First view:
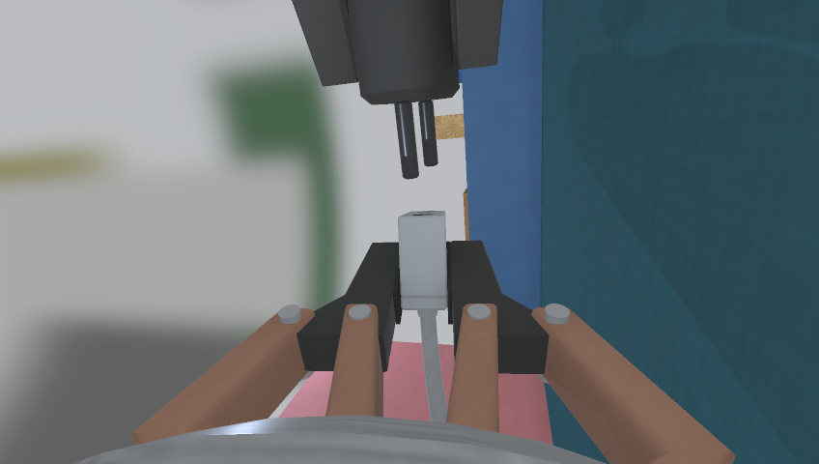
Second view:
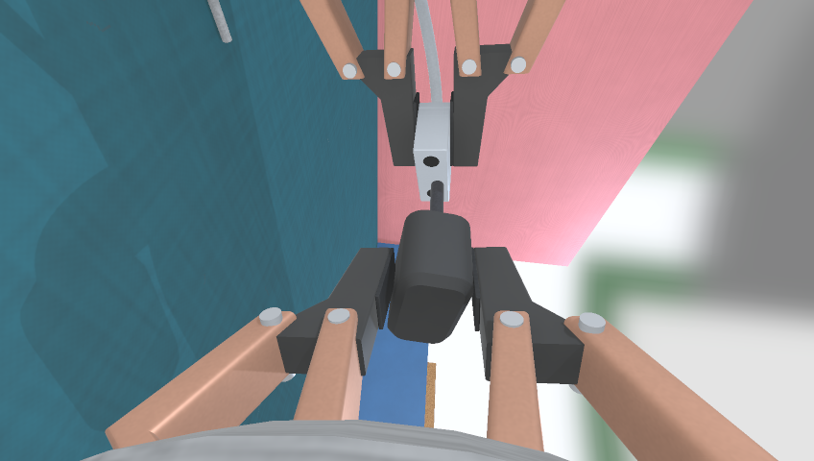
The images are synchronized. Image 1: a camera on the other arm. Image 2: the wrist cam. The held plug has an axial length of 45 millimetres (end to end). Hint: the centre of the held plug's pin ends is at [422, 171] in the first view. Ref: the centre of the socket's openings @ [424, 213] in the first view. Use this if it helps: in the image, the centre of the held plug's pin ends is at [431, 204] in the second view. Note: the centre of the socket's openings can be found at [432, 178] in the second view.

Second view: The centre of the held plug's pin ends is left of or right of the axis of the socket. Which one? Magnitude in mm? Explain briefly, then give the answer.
Tip at [431, 204], socket at [432, 178]
Gap along the axis ≈ 11.9 mm
Pushed straight in, it lands at [433, 178]
Its miss has a component of 1.0 px right
Scale that way ≈ 2.69 px/mm
Offset = 1.0 / 2.69 = 0.4 mm
Answer: right, 0.4 mm
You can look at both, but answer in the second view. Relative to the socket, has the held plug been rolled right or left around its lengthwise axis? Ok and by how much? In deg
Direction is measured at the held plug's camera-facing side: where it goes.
right, 15°
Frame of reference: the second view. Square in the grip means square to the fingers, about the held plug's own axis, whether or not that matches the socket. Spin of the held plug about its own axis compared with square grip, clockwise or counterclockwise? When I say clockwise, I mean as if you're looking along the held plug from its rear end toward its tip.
clockwise
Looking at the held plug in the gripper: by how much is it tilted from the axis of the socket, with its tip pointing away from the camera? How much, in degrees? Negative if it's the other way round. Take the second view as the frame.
13
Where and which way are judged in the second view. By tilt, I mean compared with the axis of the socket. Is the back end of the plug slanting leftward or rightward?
It slants rightward.
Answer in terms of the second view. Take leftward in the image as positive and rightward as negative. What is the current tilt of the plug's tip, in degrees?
2°
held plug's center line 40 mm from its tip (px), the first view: [406, 11]
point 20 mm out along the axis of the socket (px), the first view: [422, 142]
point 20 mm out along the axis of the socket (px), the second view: [428, 224]
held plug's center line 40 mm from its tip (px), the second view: [427, 301]
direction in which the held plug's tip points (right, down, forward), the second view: [0.07, -0.73, 0.68]
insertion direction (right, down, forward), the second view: [0.11, -0.87, 0.49]
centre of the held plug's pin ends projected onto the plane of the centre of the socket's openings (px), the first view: [423, 213]
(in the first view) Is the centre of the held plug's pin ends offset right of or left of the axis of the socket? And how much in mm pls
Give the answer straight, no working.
left, 0.4 mm
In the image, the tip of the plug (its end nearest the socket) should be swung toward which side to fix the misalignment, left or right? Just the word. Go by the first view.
left
